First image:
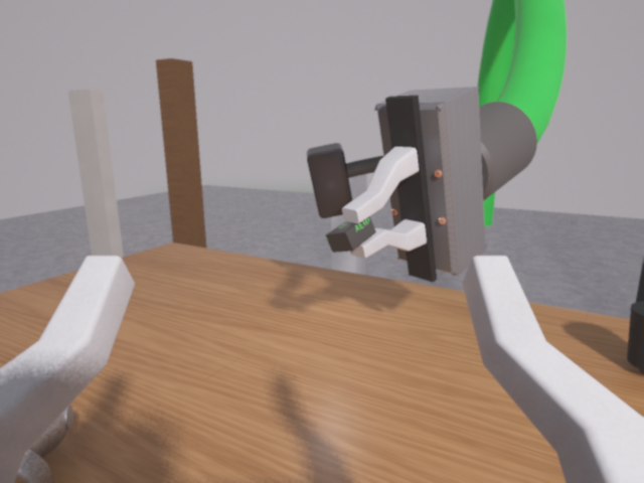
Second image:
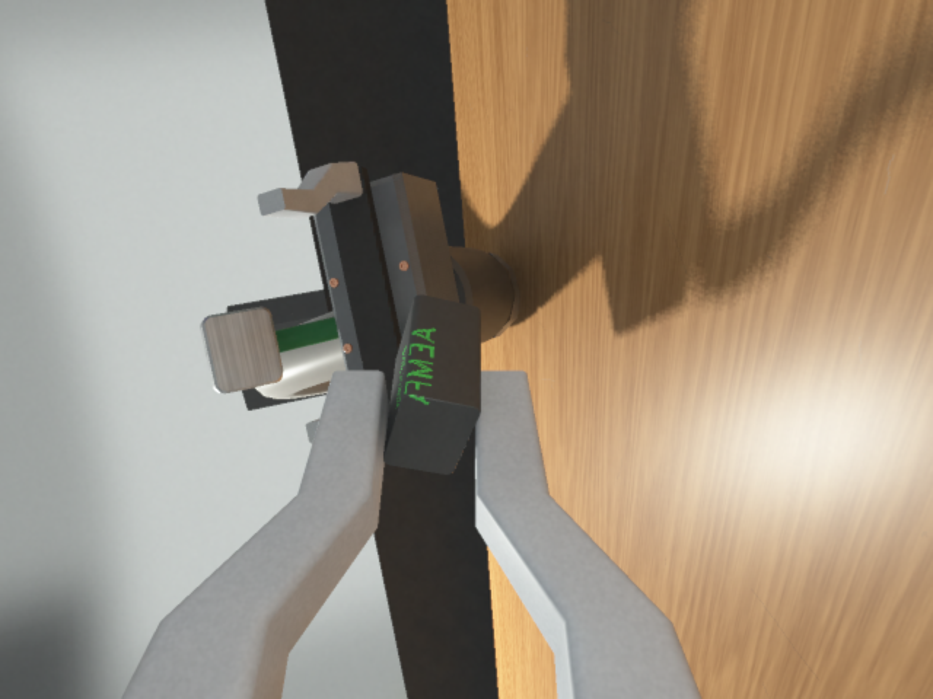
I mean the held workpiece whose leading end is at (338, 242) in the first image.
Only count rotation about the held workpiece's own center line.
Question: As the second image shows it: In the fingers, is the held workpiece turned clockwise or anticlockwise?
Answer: clockwise
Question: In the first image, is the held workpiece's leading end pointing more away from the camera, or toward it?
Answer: toward
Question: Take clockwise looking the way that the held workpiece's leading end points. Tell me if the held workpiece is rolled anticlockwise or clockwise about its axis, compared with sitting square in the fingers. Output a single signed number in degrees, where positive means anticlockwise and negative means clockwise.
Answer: -15.6
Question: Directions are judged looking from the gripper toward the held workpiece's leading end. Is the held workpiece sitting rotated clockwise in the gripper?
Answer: yes
